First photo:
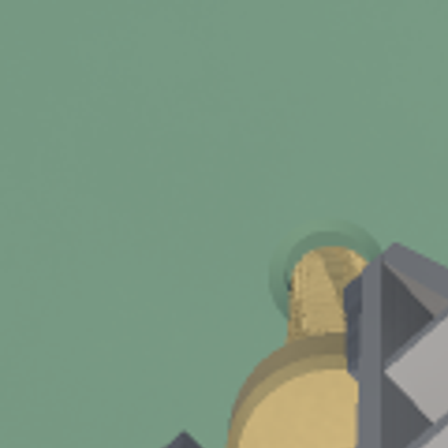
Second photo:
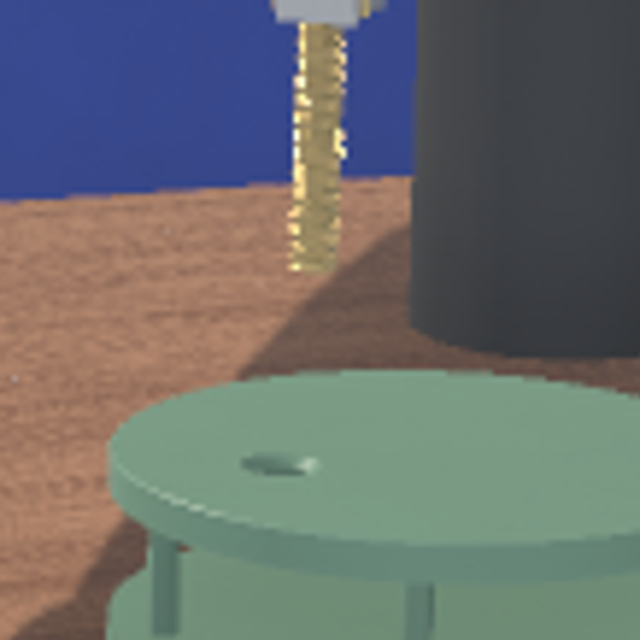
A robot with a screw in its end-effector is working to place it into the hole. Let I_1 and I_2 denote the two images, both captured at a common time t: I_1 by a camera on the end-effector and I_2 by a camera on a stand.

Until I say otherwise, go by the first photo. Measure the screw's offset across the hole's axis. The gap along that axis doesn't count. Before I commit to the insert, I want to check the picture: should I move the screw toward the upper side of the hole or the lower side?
Move it toward the lower side in the picture.
